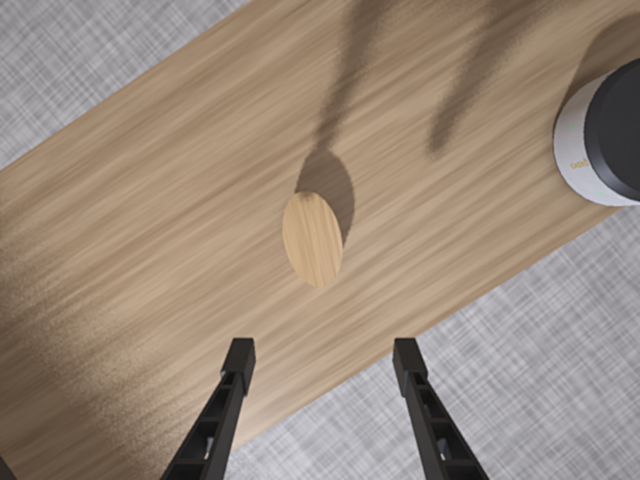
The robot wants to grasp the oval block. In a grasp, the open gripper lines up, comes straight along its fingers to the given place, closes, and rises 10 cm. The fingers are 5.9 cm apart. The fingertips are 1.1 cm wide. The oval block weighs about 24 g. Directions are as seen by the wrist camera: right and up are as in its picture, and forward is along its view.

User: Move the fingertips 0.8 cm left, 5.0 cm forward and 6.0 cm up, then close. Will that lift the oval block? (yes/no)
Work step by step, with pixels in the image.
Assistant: Open fingertips: (258, 218) and (360, 218)
Their height above the table: 3.5 cm
Way in: clear.
Between the pads: nothing. They close 0.9 cm short of it.
Answer: no

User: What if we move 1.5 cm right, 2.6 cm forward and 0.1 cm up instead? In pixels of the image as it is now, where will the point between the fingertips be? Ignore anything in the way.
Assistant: (353, 329)

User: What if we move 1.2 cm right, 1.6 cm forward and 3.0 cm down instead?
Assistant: (349, 400)

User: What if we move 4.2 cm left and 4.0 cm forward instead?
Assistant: (245, 325)

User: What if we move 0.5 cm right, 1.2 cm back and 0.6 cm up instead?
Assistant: (336, 345)
